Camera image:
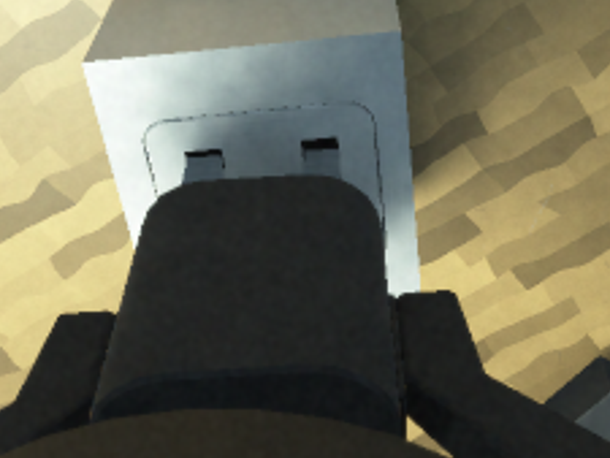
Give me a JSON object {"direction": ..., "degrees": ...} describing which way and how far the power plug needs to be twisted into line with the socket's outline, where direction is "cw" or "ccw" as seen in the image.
{"direction": "ccw", "degrees": 2.8}
